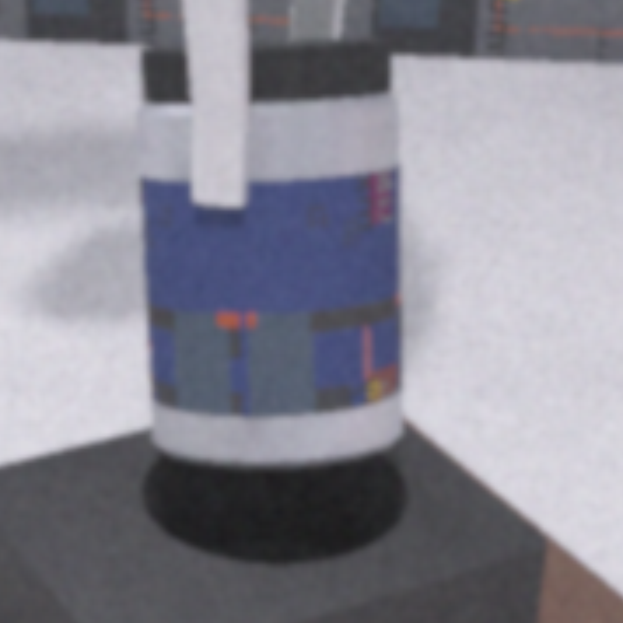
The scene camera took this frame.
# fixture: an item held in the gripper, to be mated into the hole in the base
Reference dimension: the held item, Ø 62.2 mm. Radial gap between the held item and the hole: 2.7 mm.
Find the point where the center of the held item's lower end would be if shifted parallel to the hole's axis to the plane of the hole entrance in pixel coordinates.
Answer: (275, 490)
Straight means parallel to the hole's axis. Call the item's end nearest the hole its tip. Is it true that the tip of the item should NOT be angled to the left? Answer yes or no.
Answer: no
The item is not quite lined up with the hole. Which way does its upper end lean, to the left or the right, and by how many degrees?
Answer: To the left, 3°
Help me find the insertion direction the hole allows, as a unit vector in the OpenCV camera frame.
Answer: [0.00, 0.83, 0.55]
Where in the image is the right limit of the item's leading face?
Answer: (394, 435)
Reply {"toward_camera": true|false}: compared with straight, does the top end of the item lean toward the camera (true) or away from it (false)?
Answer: {"toward_camera": false}
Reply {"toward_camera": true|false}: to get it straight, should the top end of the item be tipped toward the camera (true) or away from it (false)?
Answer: {"toward_camera": true}
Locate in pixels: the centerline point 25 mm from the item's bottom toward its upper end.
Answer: (274, 339)
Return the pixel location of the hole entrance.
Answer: (274, 490)
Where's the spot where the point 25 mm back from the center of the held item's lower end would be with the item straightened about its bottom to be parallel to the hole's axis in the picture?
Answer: (279, 349)
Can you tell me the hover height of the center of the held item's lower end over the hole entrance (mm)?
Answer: 15.0
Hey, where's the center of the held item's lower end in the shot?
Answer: (277, 439)
